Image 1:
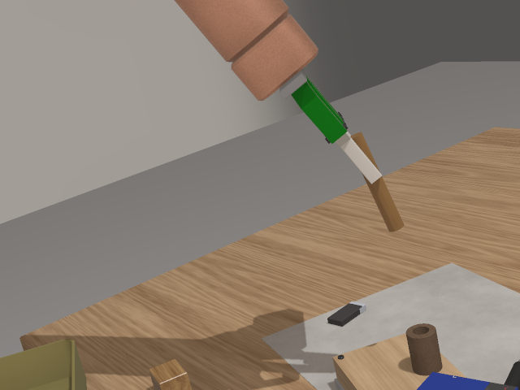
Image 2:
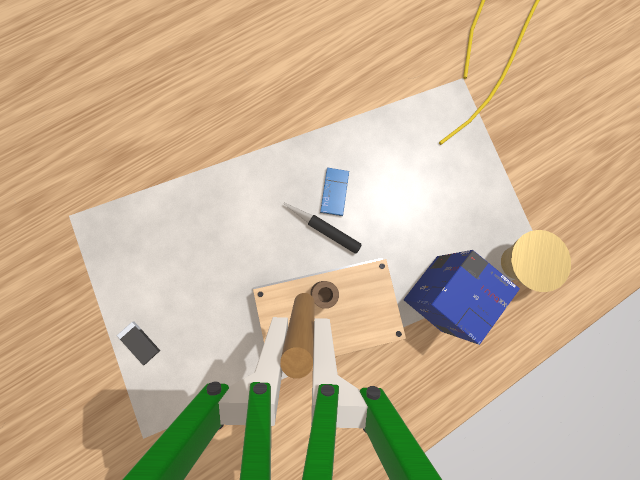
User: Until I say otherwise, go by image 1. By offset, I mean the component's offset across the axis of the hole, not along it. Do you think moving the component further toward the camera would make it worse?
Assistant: No
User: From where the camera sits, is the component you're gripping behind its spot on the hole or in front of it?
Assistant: Behind
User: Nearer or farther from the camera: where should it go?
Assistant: nearer
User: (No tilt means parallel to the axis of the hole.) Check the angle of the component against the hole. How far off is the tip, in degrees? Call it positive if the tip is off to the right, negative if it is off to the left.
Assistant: +14°
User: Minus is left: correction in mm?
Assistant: 4 mm
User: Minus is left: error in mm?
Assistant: -4 mm
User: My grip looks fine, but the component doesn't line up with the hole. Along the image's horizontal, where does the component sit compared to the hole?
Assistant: To the left of it.
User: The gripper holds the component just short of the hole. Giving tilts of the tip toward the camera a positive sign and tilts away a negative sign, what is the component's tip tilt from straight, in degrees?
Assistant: +2°
